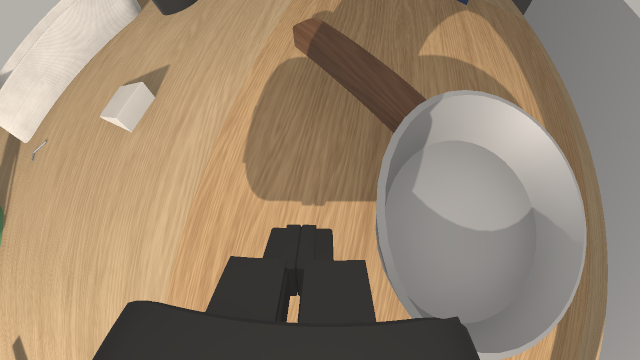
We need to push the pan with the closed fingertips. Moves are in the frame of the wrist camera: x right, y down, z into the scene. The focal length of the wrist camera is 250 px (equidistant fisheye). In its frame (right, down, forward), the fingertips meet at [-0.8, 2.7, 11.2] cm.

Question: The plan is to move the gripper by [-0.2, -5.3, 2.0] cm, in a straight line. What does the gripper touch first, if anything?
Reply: Nothing

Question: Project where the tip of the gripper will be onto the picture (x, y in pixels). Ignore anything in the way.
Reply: [301, 130]

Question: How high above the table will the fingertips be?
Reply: 2.2 cm

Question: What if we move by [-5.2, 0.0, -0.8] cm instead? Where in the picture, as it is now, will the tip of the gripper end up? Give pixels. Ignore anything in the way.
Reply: [190, 237]
